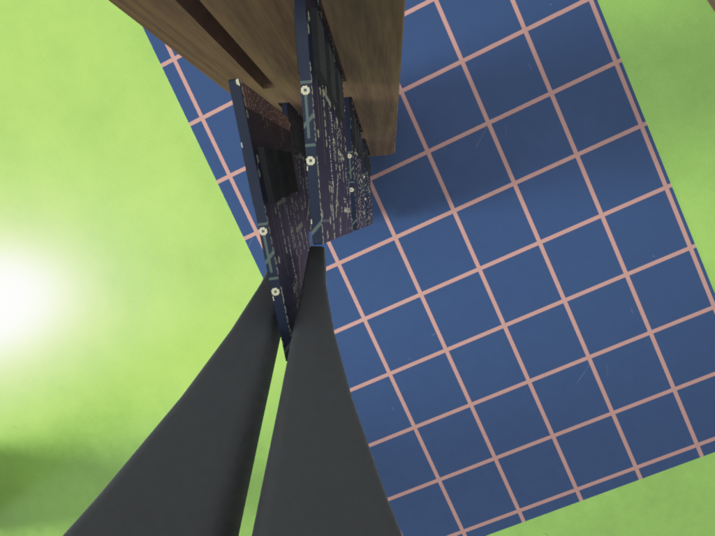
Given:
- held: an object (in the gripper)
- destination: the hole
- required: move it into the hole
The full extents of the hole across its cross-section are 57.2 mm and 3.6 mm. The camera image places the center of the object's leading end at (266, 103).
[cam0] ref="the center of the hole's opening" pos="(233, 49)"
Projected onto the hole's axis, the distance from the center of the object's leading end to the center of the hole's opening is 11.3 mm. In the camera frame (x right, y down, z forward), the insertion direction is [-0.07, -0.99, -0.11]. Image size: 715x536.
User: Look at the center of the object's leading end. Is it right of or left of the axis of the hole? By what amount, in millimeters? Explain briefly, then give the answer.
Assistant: Leading end at (266, 103), hole at (233, 49)
Gap along the axis ≈ 11.3 mm
Pushed straight in, it lands at (261, 46)
Its miss has a component of 28.6 px right
Scale that way ≈ 4.96 px/mm
Offset = 28.6 / 4.96 = 5.8 mm
=> 5.8 mm right
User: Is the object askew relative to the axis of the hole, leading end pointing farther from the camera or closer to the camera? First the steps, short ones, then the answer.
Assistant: If it were straight, the object would be seen about 76° from end-on
It's seen about 82° from end-on
Its tail end leans 82 - 76 = 6° farther from the camera, so its leading end points closer to the camera
=> Closer
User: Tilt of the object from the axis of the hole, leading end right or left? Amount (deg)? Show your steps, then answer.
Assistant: Leading end at (266, 103)
30 mm back along its center line: (293, 243)
If it were straight, that would be at (278, 246)
The difference has a component of 15.3 px right
At about 4.6 px/mm, that's 15.3 / 4.6 = 3.3 mm
Its tail end leans asin(3.3 / 30) = 6° that way, so its leading end points left
=> 6° left
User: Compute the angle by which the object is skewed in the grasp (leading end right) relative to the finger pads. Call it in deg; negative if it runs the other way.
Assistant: -9
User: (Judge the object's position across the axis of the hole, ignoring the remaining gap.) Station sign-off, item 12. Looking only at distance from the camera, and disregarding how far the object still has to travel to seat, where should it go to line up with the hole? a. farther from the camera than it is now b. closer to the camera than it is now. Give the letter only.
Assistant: a
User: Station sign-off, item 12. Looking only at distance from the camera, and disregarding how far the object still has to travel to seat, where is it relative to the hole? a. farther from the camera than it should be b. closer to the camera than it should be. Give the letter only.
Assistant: b
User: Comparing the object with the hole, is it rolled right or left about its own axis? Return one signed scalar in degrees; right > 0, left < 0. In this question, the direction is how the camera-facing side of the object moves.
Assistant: 4
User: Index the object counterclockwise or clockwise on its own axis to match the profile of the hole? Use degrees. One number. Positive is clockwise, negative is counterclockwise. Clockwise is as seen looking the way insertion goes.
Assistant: -4
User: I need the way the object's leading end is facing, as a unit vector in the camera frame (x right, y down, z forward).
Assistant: [-0.15, -0.96, -0.22]
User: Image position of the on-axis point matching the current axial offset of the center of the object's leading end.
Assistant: (238, 105)
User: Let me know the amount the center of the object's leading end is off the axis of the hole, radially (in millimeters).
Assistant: 6.0
